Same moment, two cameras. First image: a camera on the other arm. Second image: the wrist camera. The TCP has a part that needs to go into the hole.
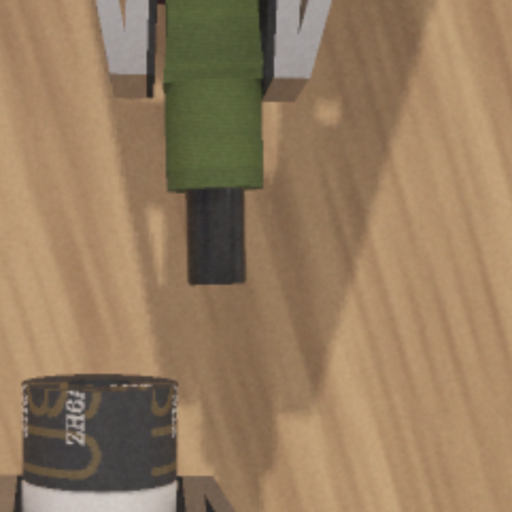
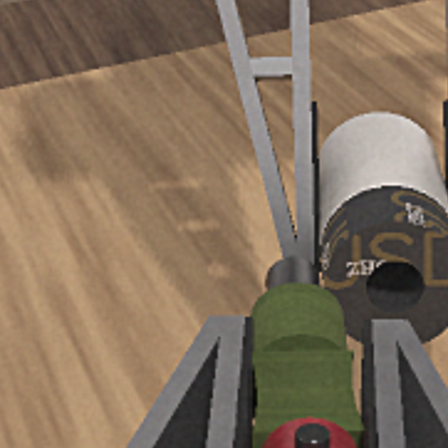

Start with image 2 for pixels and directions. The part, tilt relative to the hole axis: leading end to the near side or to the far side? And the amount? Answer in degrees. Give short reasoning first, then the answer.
Leading end at [292, 279]
30 mm back along its center line: [304, 410]
If it were straight, that would be at [295, 403]
The difference has a component of 8.2 px to the far side
At about 7.91 px/mm, that's 8.2 / 7.91 = 1.0 mm
Its back end leans asin(1.0 / 30) = 2° that way, so its leading end points to the near side
So: near side, 2°

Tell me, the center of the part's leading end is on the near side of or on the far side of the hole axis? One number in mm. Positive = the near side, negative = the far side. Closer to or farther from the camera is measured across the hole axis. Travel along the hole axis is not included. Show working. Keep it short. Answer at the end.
Image 2: leading end at [292, 279], hole at [395, 286]
Image 1: leading end at [216, 284], hole at [99, 382]
Let g be the gap along the axis, d the offset away from image 2's camera, and s the offset to the right in image 2
s ≈ -13.2 mm
In image 2 it looks -2.8 mm out along the axis: 0.46 g + 0.89 d + 0.06 s = -2.8
In image 1 it looks 11.6 mm out along the axis: 0.99 g + 0.11 d - 0.01 s = 11.6
Solving: g = 12.6 mm, d = -8.7 mm
So: 8.7

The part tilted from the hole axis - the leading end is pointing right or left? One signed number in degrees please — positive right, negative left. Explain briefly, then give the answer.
Leading end at [292, 279]
30 mm back along its center line: [304, 410]
If it were straight, that would be at [295, 403]
The difference has a component of 8.5 px right
At about 9.19 px/mm, that's 8.5 / 9.19 = 0.9 mm
Its back end leans asin(0.9 / 30) = 2° that way, so its leading end points left
So: -2

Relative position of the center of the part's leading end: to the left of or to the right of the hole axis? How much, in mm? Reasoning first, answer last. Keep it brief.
Leading end at [292, 279], hole at [395, 286]
Gap along the axis ≈ 12.6 mm
Pushed straight in, it lands at [291, 237]
Its miss has a component of 98.6 px left
Scale that way ≈ 7.48 px/mm
Offset = 98.6 / 7.48 = 13.2 mm
So: left, 13.2 mm
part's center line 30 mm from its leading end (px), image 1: [211, 23]
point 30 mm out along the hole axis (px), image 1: [100, 137]
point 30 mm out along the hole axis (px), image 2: [412, 402]
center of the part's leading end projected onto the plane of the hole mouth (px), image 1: [215, 390]
